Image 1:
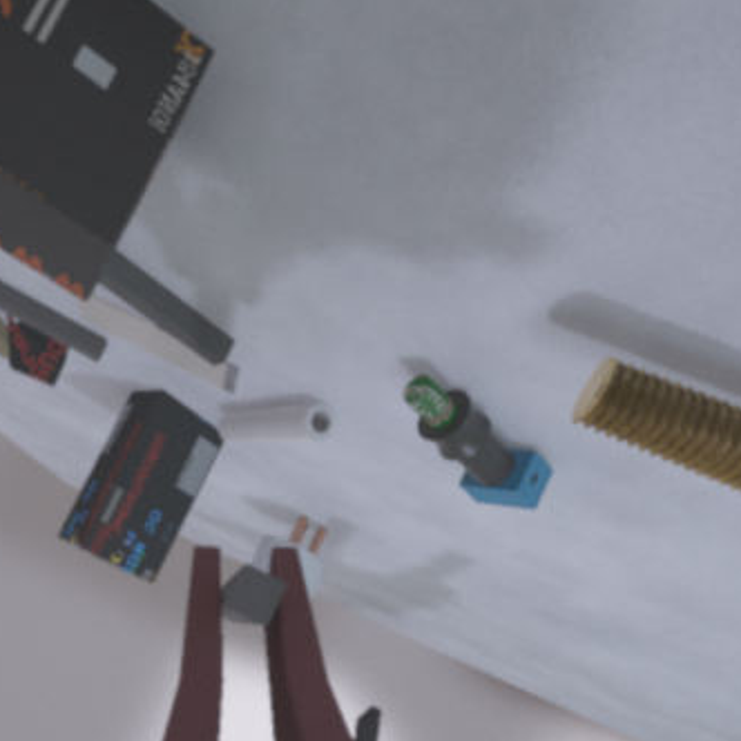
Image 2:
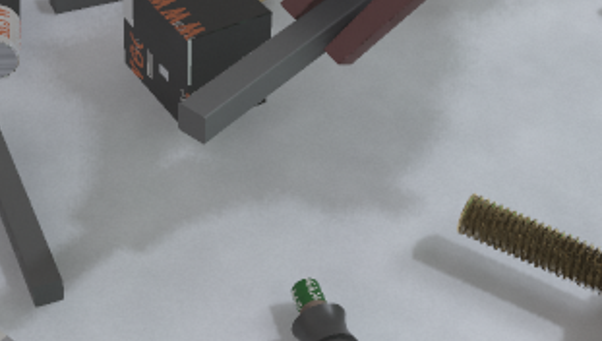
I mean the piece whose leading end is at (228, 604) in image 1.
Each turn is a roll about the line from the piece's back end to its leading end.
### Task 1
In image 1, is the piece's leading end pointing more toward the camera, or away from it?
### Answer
Away

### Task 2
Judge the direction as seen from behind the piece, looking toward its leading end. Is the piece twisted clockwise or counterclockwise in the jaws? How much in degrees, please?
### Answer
Clockwise, 26°

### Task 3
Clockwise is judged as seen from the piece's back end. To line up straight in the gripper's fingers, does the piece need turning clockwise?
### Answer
No
